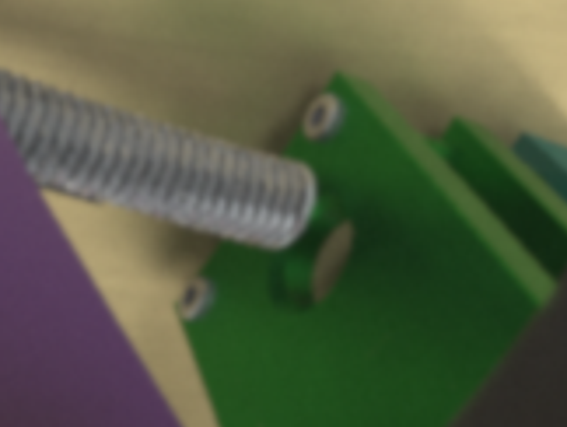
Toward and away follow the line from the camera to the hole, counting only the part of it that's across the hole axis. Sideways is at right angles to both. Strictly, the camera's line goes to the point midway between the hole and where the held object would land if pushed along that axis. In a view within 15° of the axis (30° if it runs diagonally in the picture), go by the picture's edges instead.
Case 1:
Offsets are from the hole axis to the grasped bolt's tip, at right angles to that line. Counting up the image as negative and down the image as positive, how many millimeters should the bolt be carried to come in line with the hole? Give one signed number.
+5.2 mm

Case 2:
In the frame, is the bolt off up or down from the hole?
up

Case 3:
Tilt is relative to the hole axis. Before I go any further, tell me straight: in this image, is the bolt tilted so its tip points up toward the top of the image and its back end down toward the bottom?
Yes

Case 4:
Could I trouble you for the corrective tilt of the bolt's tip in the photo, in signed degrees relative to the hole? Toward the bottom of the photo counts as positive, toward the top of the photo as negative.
+2°

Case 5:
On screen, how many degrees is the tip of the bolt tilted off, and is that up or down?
2°, up

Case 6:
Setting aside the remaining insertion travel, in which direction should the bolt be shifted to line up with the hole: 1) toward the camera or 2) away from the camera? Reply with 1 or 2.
1

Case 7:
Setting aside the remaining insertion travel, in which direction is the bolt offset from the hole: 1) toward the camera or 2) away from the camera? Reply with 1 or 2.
2
